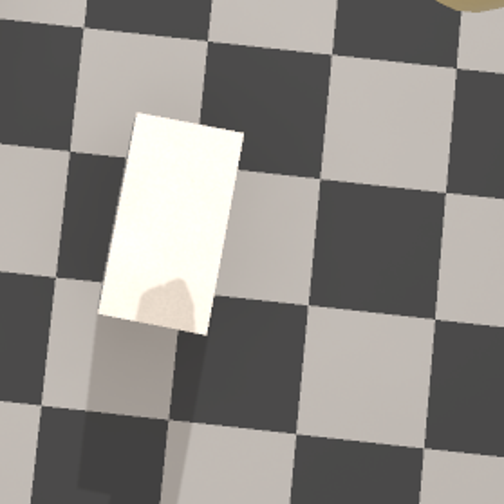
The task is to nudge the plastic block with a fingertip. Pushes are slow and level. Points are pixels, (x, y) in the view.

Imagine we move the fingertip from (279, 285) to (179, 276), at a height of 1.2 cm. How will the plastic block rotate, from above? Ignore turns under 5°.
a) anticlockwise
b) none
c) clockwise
c
